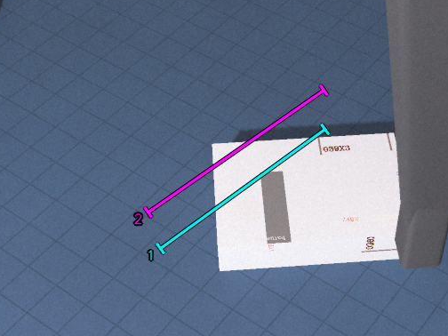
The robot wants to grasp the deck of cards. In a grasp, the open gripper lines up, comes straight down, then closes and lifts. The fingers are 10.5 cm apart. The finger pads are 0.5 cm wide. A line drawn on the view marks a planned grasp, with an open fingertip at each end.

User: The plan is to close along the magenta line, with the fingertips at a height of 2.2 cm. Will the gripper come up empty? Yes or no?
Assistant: Yes
